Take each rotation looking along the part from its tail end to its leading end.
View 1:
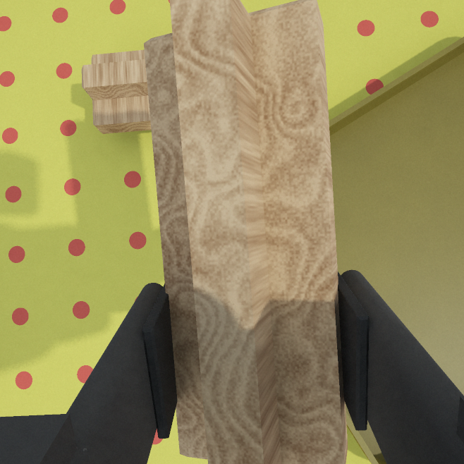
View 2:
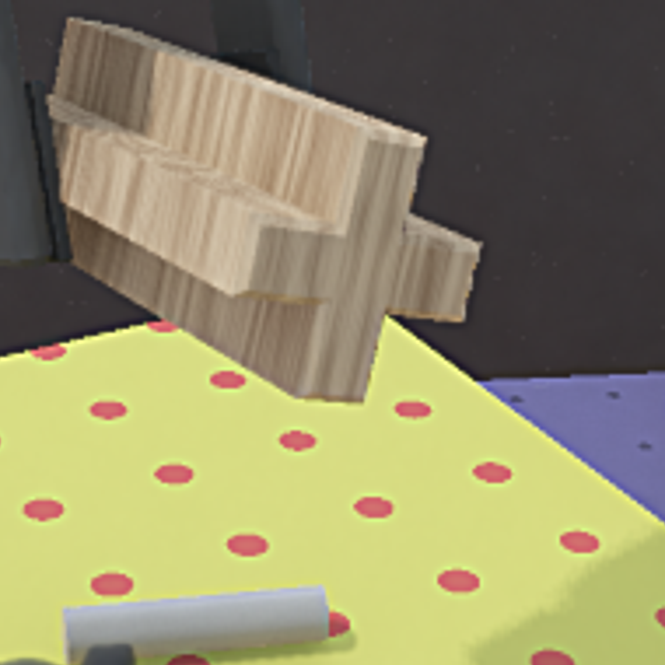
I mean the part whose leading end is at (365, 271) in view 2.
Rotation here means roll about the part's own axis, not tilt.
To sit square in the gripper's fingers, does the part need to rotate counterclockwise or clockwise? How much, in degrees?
17 deg clockwise
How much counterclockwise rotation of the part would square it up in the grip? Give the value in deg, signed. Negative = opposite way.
-17
